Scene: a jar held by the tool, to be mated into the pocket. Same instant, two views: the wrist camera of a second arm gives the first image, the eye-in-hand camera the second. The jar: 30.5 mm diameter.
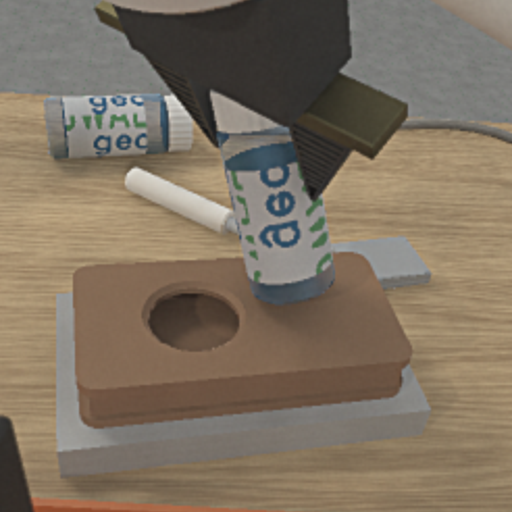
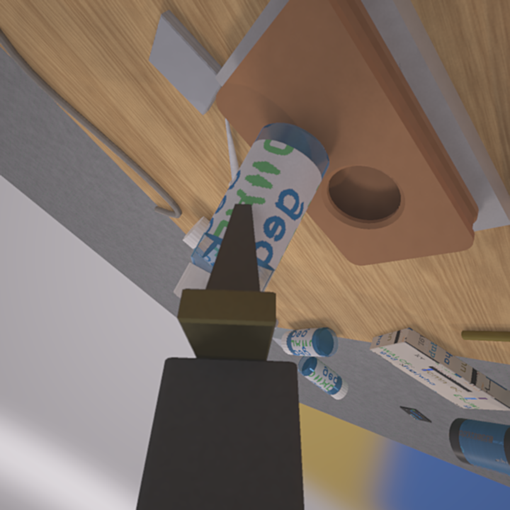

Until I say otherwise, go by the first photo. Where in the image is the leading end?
(294, 287)
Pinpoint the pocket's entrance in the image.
(194, 314)
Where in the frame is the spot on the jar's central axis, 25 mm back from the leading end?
(281, 222)
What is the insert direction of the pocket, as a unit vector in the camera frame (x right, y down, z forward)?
[-0.11, 0.74, 0.66]
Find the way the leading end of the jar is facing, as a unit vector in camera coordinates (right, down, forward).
[0.18, 0.88, 0.45]
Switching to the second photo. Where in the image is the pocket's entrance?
(360, 199)
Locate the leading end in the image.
(296, 146)
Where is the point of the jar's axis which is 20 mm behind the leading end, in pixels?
(273, 189)
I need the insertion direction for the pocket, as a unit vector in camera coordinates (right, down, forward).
[0.47, -0.74, 0.48]
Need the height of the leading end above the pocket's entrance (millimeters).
5.2
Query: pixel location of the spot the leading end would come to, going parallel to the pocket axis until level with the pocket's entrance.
(301, 139)
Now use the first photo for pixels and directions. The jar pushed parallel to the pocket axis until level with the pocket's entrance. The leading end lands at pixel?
(292, 297)
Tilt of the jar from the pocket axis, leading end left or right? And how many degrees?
17° right
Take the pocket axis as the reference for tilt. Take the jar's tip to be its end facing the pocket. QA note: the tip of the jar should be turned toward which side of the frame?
Left
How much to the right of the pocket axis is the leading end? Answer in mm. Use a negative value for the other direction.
33.6
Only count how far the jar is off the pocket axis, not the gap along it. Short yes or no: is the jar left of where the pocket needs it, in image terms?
No
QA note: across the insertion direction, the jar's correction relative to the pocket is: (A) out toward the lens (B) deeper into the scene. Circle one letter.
A
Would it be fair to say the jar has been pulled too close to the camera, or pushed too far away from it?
pushed
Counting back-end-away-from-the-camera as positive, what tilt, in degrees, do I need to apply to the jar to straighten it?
-14 degrees
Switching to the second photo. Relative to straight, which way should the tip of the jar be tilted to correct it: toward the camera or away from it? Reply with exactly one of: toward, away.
away
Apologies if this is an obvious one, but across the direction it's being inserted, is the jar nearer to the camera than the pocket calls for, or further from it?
nearer
